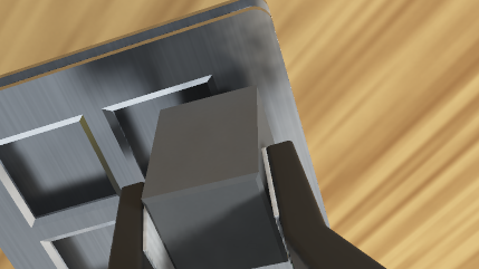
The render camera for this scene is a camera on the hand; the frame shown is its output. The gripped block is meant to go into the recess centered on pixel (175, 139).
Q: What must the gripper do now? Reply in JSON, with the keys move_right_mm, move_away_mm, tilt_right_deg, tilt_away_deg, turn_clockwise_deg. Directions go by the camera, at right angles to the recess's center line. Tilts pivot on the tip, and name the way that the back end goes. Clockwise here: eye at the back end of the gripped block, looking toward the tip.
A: {"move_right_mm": -10.9, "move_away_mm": 3.0, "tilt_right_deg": 4, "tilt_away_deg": -1, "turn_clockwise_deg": 0}

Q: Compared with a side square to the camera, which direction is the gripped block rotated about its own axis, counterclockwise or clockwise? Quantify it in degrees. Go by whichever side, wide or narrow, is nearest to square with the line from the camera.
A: Counterclockwise, 19.8°
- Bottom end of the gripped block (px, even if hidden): (222, 136)
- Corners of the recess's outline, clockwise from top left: (111, 112), (207, 83), (236, 164), (148, 189)
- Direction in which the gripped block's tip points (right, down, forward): [0.05, -0.60, 0.80]
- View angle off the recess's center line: 31.9°
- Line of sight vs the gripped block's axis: 32.4°
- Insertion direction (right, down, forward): [-0.02, -0.59, 0.81]
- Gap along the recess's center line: 4.2 mm
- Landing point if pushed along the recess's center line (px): (221, 127)
